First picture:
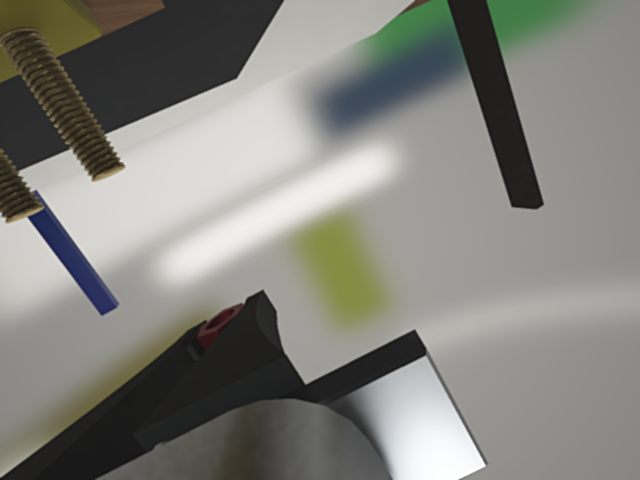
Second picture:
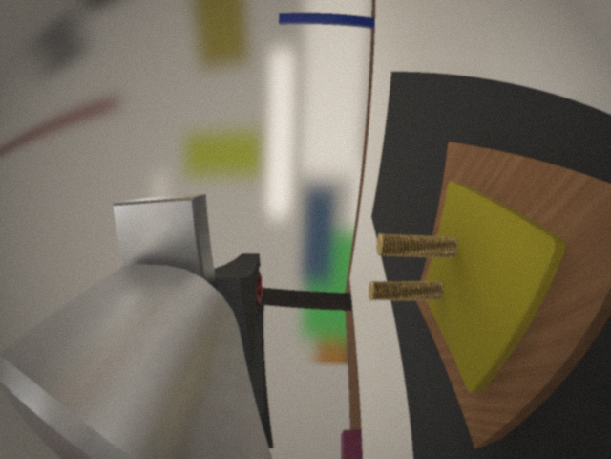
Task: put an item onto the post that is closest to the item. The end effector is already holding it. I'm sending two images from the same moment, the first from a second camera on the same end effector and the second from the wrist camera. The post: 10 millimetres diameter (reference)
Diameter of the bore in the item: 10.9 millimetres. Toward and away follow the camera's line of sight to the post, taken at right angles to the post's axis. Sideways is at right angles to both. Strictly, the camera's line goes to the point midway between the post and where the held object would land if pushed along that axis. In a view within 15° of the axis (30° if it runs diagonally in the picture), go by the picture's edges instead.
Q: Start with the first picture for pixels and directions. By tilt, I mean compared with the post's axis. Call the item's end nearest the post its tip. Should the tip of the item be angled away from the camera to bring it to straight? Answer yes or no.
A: no
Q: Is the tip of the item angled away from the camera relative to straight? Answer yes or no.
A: yes
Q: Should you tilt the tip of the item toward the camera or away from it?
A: toward
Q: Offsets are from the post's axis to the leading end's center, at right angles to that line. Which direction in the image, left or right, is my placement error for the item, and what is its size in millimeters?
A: Right, 4.1 mm
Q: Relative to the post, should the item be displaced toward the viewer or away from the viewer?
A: Toward the viewer
